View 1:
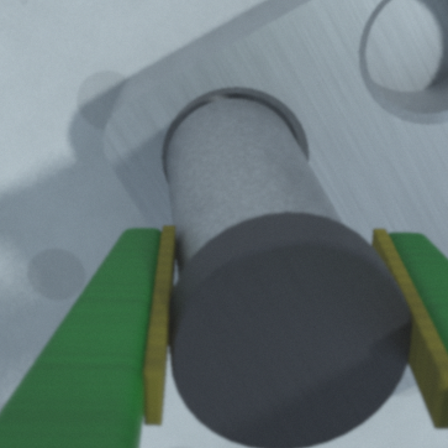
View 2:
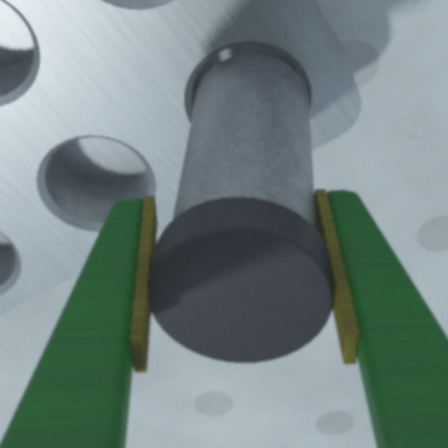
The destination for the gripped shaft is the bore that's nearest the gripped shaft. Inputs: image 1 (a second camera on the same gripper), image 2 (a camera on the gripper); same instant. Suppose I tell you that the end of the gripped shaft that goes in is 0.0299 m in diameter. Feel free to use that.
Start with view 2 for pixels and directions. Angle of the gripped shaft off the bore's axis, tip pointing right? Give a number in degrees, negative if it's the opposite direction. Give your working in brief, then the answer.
Tip at (252, 102)
50 mm back along its center line: (244, 219)
If it were straight, that would be at (265, 220)
The difference has a component of 20.9 px left
At about 4.75 px/mm, that's 20.9 / 4.75 = 4.4 mm
Its tail end leans asin(4.4 / 50) = 5° that way, so its tip points right
Final answer: 5
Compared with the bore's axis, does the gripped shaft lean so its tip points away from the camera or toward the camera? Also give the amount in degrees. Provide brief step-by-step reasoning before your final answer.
Tip at (252, 102)
50 mm back along its center line: (244, 219)
If it were straight, that would be at (265, 220)
The difference has a component of 2.5 px toward the camera
At about 3.73 px/mm, that's 2.5 / 3.73 = 0.7 mm
Its tail end leans asin(0.7 / 50) = 1° that way, so its tip points away from the camera
Final answer: Away, 1°
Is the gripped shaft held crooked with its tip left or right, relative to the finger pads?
Right
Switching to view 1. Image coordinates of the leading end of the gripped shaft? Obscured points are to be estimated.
(231, 159)
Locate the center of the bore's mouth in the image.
(235, 158)
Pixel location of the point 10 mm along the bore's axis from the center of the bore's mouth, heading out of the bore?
(237, 174)
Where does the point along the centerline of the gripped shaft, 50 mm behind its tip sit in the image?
(265, 266)
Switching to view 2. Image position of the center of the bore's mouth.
(247, 100)
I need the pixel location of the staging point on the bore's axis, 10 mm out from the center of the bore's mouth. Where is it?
(249, 119)
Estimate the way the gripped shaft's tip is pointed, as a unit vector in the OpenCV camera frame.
[0.07, -0.56, 0.82]
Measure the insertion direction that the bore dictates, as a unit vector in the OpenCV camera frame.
[-0.02, -0.57, 0.82]
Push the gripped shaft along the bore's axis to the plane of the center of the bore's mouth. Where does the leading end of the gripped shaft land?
(251, 100)
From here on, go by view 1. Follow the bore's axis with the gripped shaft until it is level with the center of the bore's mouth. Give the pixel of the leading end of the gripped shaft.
(231, 157)
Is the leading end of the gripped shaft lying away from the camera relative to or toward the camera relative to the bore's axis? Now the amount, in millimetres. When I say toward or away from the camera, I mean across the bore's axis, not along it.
Toward, 0.3 mm
